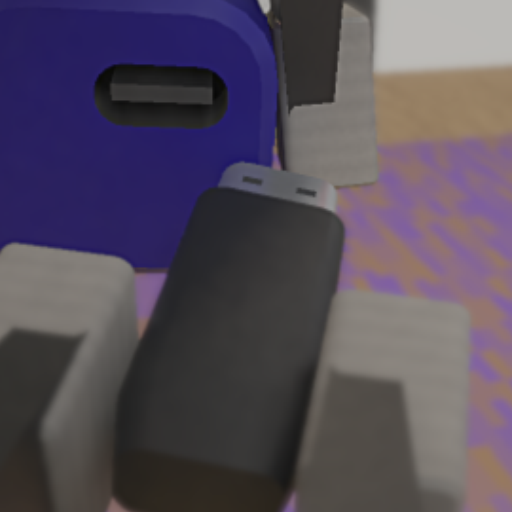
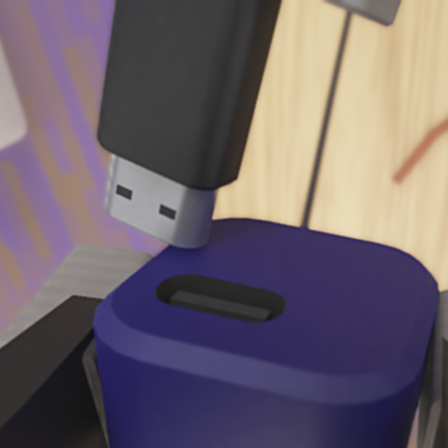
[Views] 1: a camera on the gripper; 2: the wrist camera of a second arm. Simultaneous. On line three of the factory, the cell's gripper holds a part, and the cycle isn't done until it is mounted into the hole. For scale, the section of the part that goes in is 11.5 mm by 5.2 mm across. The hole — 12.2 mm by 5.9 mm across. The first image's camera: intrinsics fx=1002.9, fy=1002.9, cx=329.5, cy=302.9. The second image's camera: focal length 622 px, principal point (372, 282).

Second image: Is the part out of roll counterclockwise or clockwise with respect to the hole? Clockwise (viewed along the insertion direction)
Clockwise
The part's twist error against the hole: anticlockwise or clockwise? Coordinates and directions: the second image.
The twist error is clockwise.
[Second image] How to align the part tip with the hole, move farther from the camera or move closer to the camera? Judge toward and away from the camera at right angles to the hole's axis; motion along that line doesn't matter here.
Closer
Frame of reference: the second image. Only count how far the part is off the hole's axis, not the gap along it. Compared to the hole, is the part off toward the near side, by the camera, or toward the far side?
Toward the far side, 13.0 mm.
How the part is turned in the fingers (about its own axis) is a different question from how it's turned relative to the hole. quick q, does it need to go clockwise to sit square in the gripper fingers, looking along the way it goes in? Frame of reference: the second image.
no
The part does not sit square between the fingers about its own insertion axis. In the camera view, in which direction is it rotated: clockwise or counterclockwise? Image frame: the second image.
Clockwise
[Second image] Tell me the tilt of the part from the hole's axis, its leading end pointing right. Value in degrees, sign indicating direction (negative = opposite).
-13
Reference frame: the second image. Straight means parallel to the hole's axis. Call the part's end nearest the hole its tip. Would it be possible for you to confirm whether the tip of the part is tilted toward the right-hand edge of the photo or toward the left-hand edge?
It is tilted toward the left-hand edge.
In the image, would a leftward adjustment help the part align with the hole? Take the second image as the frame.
No
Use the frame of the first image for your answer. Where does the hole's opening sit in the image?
(161, 96)
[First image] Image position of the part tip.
(279, 192)
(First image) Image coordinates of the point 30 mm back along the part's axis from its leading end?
(224, 395)
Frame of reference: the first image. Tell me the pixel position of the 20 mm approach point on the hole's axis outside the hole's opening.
(151, 184)
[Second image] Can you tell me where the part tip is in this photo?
(155, 225)
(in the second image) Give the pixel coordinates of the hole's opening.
(220, 297)
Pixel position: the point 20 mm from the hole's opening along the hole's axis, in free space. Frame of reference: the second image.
(219, 73)
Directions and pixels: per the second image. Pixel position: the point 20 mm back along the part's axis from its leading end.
(193, 32)
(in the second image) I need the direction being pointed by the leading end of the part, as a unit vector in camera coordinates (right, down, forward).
[-0.32, 0.85, 0.41]
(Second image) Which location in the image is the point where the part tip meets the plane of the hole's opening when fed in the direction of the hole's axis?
(156, 236)
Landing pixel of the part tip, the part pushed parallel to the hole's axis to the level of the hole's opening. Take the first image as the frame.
(279, 187)
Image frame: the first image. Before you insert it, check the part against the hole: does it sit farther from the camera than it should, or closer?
Farther
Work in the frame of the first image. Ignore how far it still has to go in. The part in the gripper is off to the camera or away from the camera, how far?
Away from the camera, 9.4 mm.
